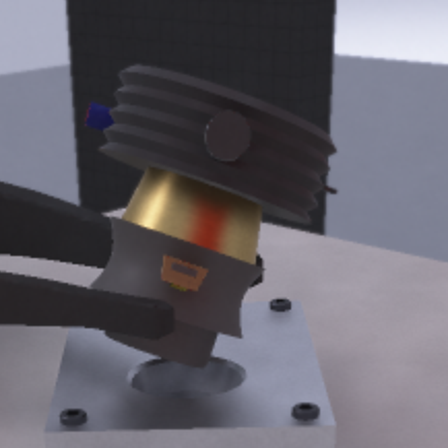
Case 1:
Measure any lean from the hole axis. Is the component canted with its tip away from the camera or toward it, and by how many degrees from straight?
Tip toward the camera, 15°

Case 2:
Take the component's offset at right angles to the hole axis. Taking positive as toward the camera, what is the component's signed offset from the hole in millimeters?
+3.0 mm

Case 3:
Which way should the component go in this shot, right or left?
It should go right.

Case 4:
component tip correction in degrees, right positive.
20

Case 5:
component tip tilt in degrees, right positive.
-20
